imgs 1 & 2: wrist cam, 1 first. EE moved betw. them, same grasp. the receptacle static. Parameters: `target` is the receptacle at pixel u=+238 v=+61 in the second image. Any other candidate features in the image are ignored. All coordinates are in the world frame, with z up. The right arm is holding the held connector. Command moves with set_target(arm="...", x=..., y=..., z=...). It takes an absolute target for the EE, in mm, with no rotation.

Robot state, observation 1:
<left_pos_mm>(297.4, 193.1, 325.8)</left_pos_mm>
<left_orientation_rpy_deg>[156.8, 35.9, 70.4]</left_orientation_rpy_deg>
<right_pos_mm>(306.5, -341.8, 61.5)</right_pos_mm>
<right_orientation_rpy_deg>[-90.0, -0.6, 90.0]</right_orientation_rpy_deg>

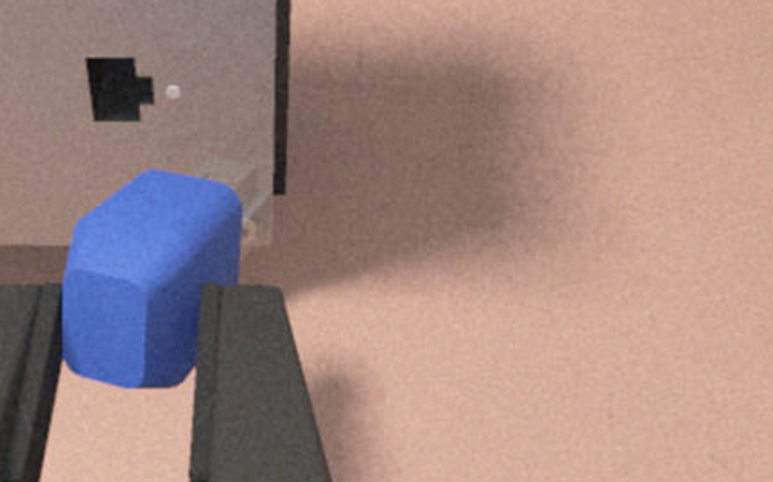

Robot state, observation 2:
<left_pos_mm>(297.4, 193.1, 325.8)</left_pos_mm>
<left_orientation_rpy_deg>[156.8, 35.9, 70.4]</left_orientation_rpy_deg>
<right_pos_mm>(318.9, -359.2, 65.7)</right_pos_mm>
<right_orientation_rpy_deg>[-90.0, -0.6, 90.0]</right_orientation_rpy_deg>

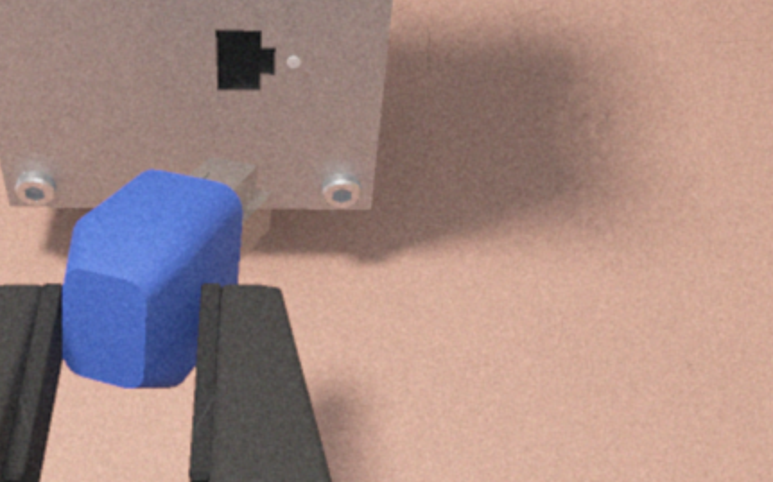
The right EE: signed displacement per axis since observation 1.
(12.4, -17.4, 4.2)
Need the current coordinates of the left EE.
(297.4, 193.1, 325.8)
